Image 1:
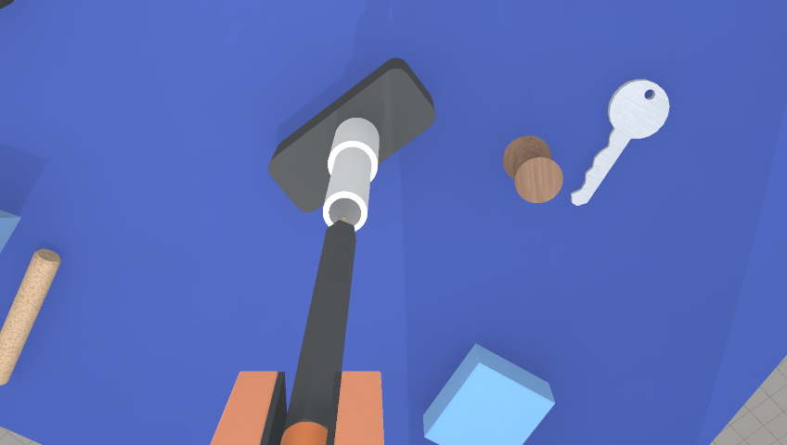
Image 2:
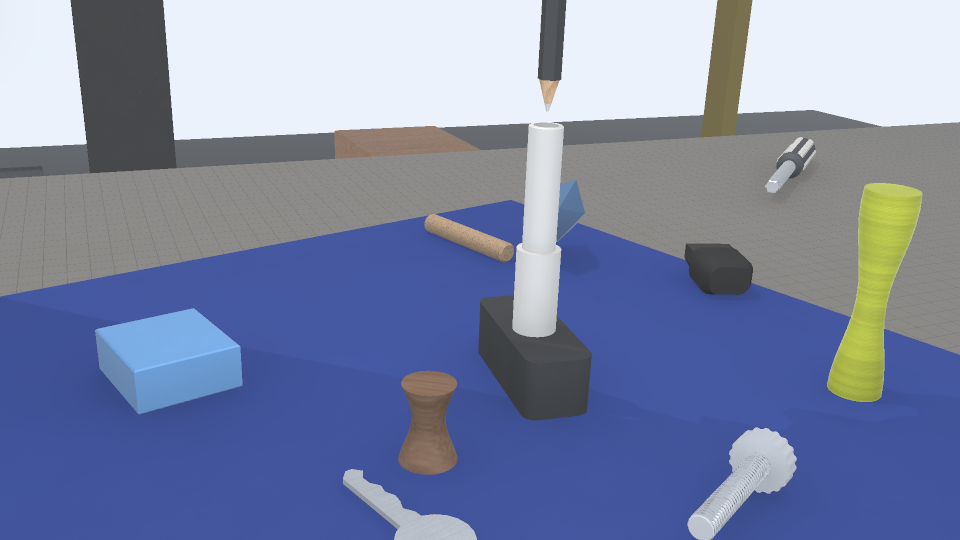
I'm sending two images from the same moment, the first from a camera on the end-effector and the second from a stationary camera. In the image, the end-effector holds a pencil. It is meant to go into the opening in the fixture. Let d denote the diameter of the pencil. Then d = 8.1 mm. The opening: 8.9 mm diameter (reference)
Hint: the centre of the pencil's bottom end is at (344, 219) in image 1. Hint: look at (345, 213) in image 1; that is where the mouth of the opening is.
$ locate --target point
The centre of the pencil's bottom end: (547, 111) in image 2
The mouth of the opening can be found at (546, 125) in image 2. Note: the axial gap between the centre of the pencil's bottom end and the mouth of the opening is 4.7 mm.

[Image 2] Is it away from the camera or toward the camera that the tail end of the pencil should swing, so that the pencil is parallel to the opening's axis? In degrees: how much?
0 degrees
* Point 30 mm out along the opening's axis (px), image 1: (337, 257)
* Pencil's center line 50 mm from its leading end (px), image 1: (330, 304)
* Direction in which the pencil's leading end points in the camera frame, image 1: [0.00, -0.36, 0.93]
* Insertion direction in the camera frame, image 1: [0.00, -0.36, 0.93]
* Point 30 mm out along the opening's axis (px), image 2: (551, 35)
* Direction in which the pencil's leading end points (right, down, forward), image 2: [-0.04, 0.94, 0.34]
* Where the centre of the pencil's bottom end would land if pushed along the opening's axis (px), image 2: (546, 125)
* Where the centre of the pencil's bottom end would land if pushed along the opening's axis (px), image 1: (345, 212)
